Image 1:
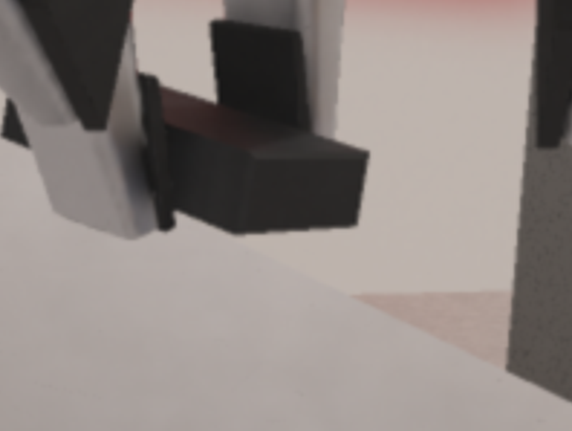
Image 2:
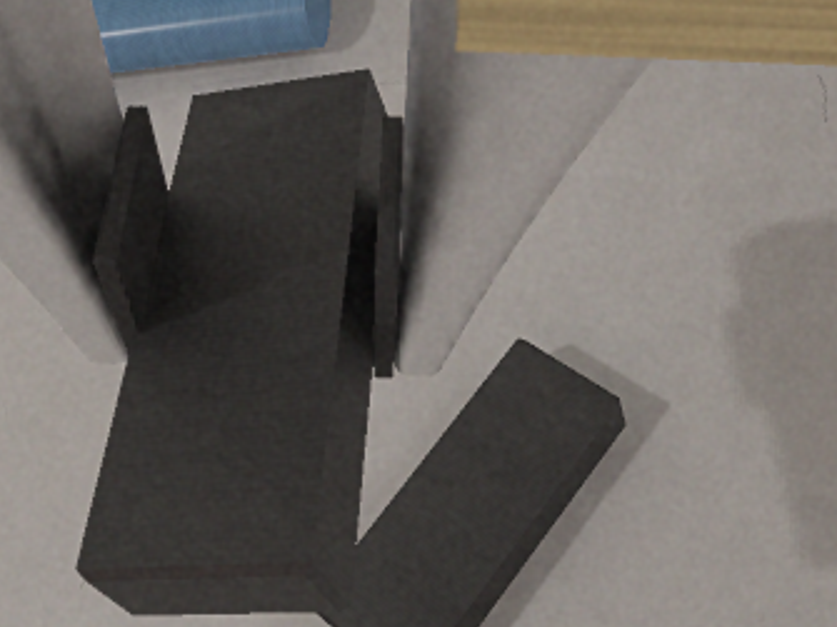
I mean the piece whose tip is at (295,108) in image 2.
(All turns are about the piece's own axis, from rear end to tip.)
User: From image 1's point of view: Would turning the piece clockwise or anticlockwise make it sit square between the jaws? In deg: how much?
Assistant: anticlockwise, 17°

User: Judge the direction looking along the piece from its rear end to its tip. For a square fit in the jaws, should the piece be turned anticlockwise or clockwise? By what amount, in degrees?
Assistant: clockwise, 17°

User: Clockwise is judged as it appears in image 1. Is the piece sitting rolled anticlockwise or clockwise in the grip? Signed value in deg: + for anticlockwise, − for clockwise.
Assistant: -17
